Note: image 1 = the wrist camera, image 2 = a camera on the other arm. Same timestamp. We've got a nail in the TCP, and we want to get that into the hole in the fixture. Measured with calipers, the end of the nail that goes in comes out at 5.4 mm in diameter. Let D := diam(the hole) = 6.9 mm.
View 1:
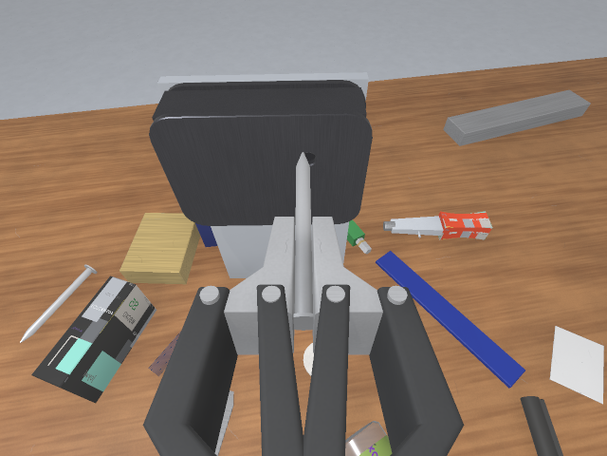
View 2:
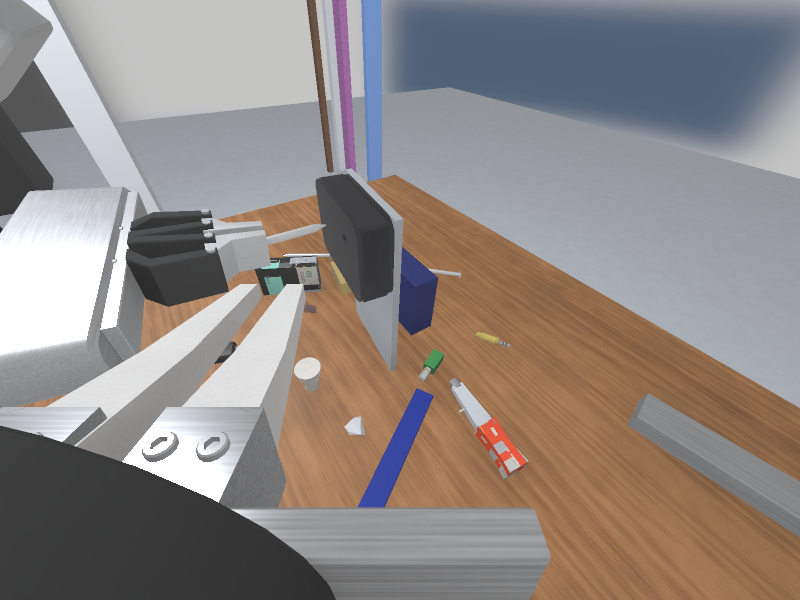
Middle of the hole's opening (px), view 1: (308, 159)
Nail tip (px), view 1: (302, 152)
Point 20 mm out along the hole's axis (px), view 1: (309, 190)
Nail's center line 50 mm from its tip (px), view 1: (303, 261)
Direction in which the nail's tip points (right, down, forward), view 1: [-0.01, -0.82, 0.57]
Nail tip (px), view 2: (326, 224)
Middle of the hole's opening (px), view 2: (344, 239)
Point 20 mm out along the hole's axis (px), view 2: (318, 245)
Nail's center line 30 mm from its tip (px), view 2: (283, 236)
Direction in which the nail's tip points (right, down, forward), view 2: [0.89, -0.34, 0.31]
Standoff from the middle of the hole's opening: 12 mm
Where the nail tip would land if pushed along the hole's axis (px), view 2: (341, 221)
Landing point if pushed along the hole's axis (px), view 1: (302, 135)
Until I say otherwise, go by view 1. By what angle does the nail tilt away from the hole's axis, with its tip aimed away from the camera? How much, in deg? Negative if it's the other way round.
-4
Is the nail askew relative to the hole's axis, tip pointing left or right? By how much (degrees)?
0°
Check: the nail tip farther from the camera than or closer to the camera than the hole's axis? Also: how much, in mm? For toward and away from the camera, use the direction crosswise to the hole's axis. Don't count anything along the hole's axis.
Closer, 13 mm
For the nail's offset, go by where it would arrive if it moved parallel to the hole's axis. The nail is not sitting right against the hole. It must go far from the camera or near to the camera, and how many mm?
Far from the camera, by 13 mm.
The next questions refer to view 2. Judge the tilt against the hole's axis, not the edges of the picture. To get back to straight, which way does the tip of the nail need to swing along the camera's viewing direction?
Away from the camera
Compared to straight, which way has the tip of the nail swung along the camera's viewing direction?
Toward the camera
